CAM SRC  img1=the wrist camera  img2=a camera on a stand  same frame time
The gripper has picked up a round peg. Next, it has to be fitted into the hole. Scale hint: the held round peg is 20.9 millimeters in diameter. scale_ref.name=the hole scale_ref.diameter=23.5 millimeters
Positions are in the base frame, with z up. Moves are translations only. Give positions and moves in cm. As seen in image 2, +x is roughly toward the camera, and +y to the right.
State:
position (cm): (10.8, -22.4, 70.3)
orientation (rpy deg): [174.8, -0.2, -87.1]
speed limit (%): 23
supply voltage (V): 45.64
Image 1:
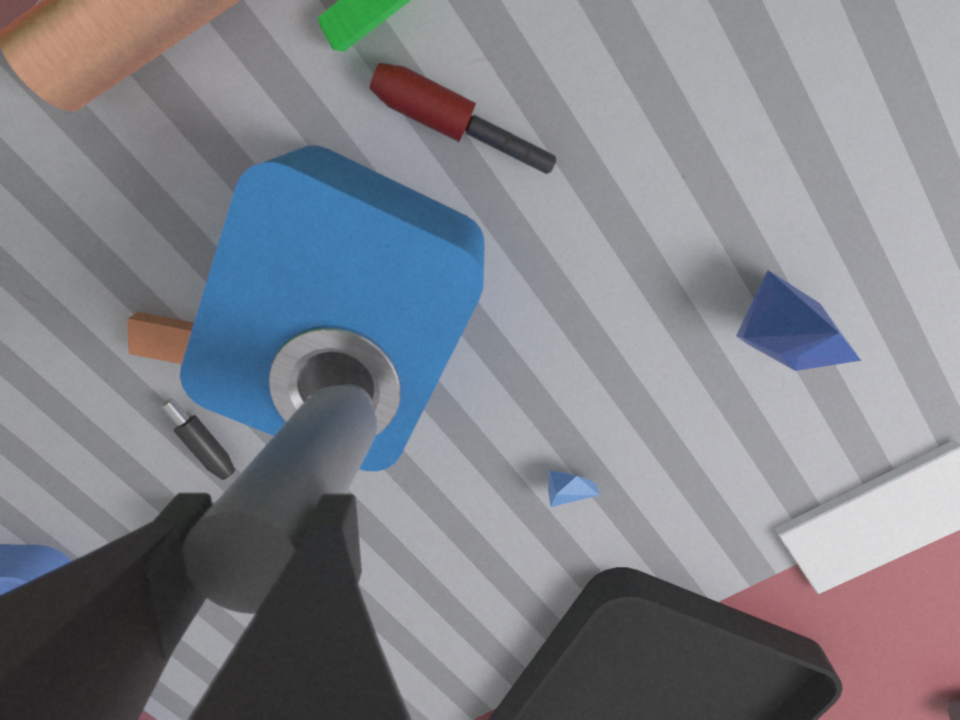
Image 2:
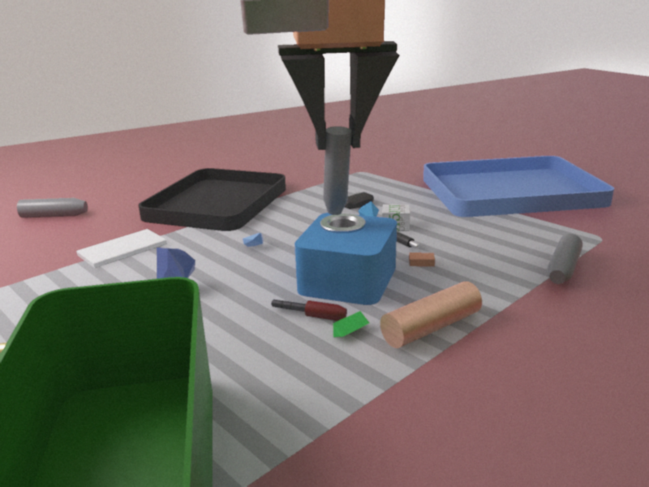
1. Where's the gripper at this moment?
(10.8, -22.4, 70.3)
